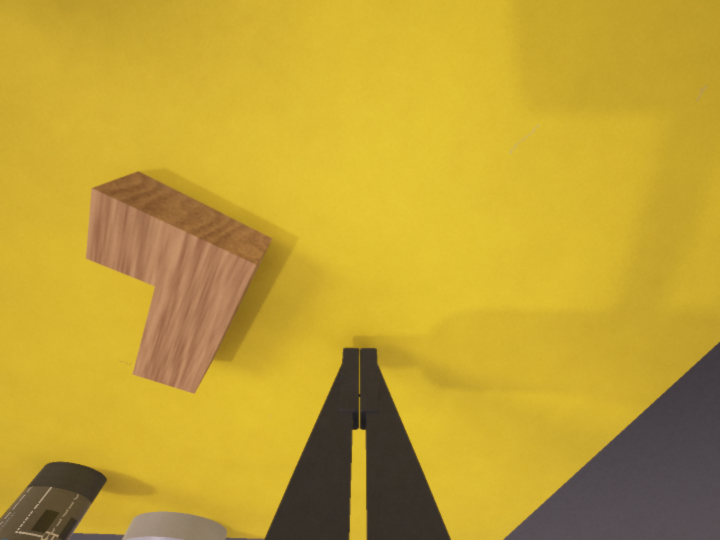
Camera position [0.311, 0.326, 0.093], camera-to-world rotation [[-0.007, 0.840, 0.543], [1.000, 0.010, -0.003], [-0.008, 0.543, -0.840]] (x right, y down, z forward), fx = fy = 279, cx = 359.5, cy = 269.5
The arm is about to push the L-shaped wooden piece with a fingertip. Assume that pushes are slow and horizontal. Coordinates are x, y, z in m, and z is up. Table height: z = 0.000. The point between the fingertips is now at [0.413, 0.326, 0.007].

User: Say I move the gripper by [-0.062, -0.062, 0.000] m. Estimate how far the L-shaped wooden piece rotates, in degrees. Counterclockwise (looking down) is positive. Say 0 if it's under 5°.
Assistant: 42

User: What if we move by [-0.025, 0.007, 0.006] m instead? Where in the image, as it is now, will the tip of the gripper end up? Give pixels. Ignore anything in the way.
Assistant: [378, 328]

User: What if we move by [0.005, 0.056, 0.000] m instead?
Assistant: [478, 365]

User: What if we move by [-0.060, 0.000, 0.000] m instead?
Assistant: [361, 240]

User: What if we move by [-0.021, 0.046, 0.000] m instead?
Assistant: [471, 325]
